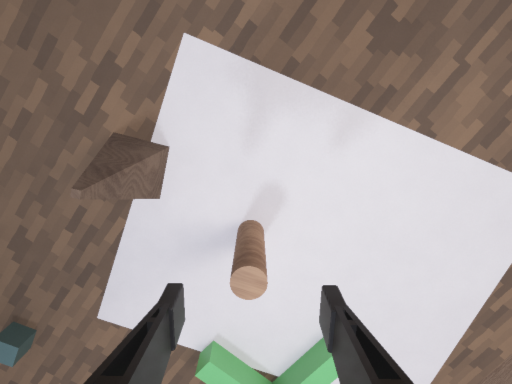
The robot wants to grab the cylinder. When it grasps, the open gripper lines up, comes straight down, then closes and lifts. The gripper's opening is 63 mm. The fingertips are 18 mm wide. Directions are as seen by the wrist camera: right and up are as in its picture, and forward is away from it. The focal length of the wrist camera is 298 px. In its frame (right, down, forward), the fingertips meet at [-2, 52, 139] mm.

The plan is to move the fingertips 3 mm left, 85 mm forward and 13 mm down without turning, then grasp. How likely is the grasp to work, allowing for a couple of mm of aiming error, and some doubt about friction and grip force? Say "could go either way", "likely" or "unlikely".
likely
